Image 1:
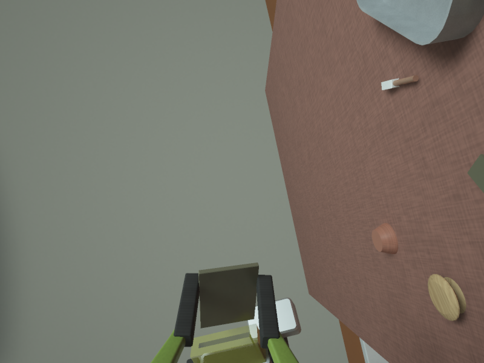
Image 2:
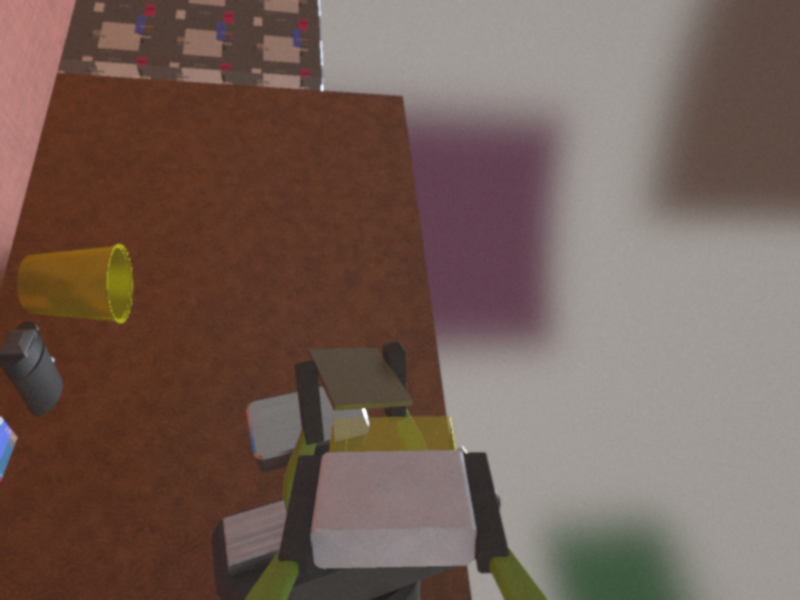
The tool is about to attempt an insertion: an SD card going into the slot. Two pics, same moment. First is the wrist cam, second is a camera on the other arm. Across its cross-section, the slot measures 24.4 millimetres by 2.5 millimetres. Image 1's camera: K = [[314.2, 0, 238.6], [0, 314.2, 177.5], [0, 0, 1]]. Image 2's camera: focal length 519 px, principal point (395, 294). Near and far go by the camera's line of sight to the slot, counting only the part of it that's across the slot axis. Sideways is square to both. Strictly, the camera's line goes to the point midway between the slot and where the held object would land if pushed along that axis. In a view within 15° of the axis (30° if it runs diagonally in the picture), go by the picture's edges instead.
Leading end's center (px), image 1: (227, 321)
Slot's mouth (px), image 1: (223, 340)
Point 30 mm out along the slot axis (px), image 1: (199, 293)
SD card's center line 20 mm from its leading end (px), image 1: (228, 289)
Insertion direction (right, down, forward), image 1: [0.32, 0.85, 0.41]
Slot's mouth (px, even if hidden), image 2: (392, 430)
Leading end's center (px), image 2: (374, 405)
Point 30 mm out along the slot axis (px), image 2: (391, 365)
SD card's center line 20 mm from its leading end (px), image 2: (353, 369)
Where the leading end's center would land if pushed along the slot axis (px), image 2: (373, 427)
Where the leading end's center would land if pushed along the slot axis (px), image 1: (234, 335)
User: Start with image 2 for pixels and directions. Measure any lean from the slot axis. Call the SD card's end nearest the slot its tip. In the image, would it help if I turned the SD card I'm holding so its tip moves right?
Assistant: No
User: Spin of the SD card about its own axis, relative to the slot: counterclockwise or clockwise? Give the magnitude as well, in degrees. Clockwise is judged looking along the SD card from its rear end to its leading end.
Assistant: 12° counterclockwise
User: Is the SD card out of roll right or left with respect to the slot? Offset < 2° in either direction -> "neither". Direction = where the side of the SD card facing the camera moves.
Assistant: Right
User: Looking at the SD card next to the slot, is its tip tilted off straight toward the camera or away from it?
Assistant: Its tip is tilted off toward the camera.
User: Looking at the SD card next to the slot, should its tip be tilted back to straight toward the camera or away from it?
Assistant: Its tip should be tilted back away from the camera.
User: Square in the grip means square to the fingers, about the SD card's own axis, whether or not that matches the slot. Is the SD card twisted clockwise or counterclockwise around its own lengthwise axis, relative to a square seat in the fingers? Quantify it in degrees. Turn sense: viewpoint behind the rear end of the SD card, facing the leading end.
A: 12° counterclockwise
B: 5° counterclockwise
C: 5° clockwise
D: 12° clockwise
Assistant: A
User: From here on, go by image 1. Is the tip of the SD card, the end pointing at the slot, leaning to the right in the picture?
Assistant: No
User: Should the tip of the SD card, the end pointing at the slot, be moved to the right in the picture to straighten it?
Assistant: Yes
